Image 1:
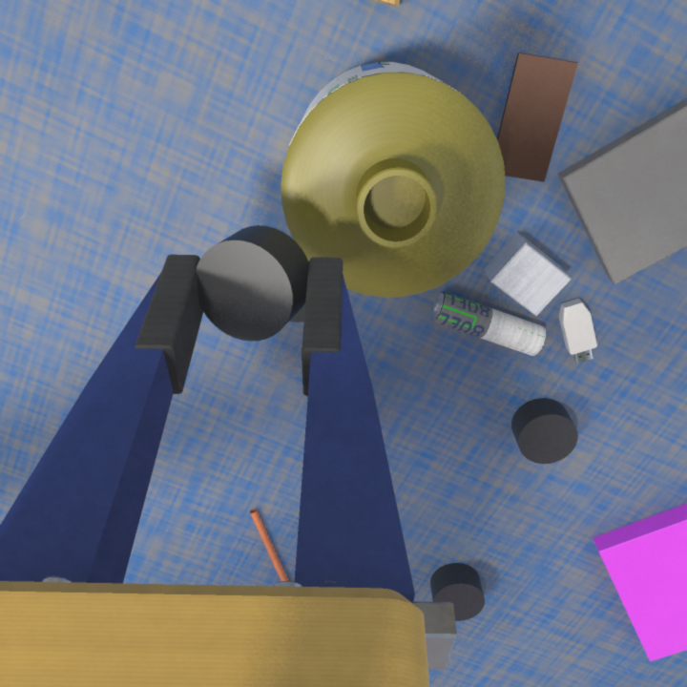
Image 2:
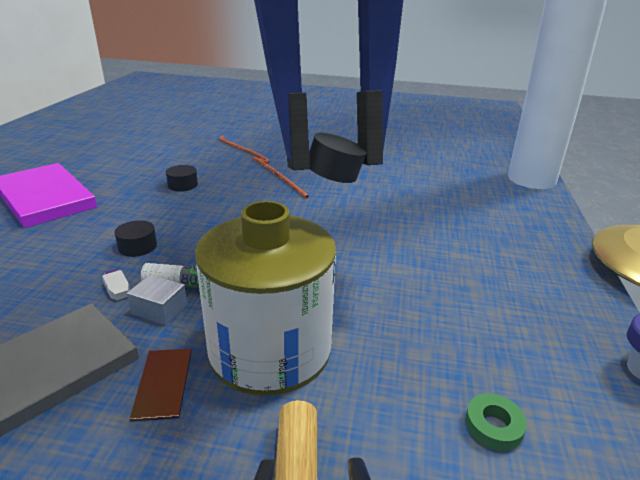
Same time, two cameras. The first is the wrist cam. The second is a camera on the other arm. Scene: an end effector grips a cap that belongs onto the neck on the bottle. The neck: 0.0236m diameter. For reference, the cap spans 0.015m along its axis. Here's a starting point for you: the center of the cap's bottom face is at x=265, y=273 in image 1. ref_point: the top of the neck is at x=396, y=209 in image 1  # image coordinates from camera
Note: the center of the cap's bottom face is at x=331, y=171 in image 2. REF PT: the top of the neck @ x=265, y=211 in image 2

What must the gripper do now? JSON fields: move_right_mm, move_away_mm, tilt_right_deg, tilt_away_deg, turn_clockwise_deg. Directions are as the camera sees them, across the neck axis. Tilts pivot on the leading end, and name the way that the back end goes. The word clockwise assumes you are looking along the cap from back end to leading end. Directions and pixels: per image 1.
{"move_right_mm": 36.0, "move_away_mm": -18.8, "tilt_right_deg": 16, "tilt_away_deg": -1, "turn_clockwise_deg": 0}
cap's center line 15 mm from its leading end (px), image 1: x=243, y=291
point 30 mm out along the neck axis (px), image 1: x=404, y=239
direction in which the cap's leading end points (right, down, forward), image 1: [0.29, -0.41, 0.87]
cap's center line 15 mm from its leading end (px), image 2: x=340, y=144
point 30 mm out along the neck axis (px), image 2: x=263, y=153
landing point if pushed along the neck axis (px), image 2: x=330, y=191
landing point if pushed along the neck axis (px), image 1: x=270, y=260
